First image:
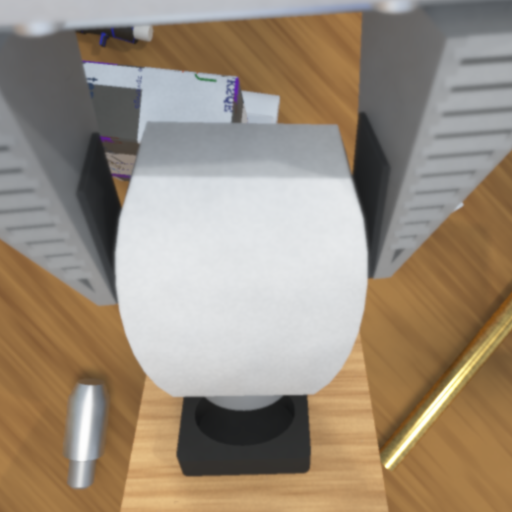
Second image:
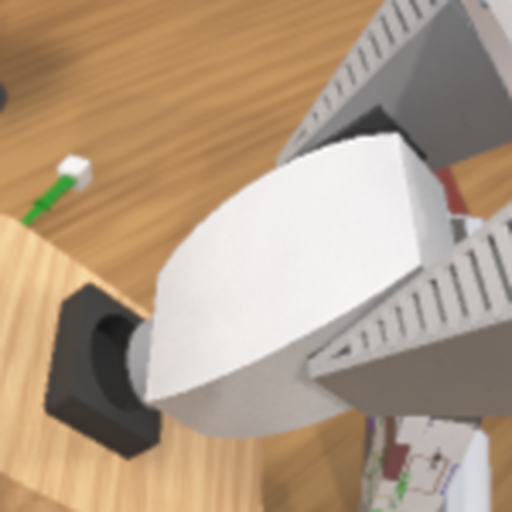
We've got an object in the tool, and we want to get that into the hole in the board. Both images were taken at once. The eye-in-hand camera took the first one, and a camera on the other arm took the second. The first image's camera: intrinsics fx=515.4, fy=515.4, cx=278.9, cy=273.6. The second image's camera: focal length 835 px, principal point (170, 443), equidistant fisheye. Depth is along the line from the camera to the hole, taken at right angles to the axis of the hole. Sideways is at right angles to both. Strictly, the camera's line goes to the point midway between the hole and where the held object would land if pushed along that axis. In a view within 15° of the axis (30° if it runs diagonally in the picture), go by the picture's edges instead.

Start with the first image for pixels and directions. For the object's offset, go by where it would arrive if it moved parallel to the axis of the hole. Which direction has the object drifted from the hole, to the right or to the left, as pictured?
It has drifted to the right.
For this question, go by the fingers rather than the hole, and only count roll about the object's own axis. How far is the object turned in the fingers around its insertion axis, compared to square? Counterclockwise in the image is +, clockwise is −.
-4°
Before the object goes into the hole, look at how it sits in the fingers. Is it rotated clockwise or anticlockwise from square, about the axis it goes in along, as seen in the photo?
It's rotated clockwise from square.
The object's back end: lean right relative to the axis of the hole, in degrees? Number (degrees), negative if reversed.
4
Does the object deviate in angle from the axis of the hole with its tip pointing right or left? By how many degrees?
Left, 4°
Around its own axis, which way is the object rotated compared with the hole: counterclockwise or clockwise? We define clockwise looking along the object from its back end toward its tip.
Counterclockwise
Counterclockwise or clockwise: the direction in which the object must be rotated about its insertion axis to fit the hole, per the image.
clockwise
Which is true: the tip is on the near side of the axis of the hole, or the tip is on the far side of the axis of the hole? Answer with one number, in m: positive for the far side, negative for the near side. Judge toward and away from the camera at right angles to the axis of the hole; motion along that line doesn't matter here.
0.0060
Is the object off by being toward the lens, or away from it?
Away from the lens, 6.0 mm.
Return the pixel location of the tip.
(244, 384)
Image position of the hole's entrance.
(244, 411)
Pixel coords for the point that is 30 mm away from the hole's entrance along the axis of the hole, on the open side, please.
(235, 342)
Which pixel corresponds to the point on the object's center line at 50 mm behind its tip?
(243, 243)
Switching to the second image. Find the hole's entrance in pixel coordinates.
(122, 361)
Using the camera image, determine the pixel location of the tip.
(154, 366)
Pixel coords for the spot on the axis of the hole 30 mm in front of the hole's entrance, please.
(224, 297)
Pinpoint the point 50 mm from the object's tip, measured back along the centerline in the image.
(338, 269)
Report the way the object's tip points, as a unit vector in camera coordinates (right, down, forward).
[-0.71, 0.32, 0.63]
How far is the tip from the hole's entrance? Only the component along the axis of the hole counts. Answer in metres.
0.0037 m
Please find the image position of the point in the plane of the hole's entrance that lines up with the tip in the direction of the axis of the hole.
(142, 373)
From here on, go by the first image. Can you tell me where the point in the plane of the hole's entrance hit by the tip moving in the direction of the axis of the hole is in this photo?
(245, 391)
